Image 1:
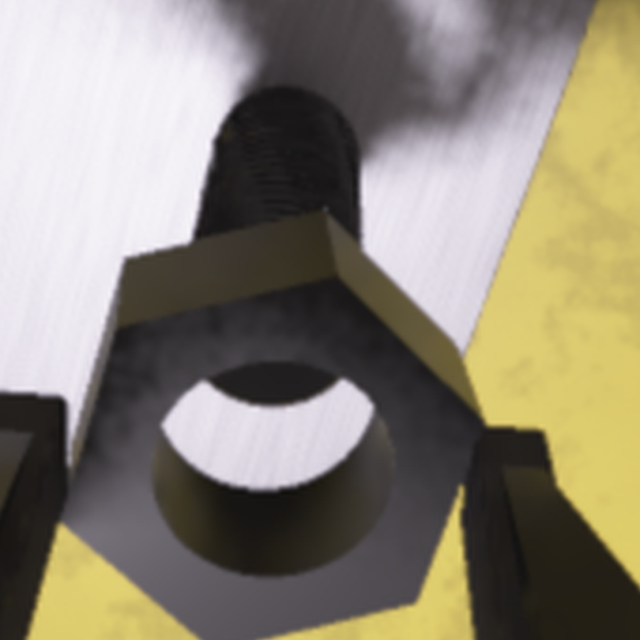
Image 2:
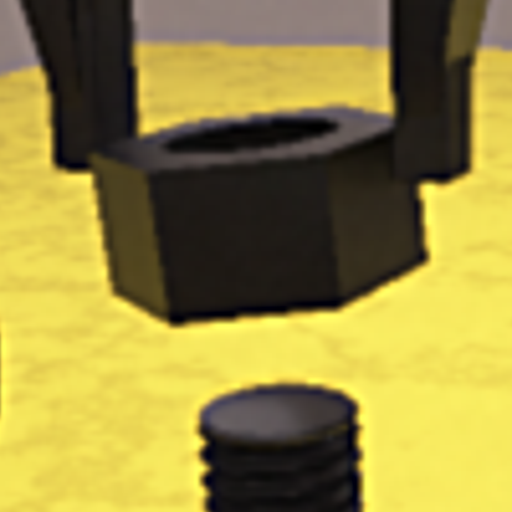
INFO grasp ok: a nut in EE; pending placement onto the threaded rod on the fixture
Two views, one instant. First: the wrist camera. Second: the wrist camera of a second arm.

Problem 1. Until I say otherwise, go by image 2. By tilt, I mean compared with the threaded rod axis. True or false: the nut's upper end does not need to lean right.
false

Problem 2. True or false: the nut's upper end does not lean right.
true
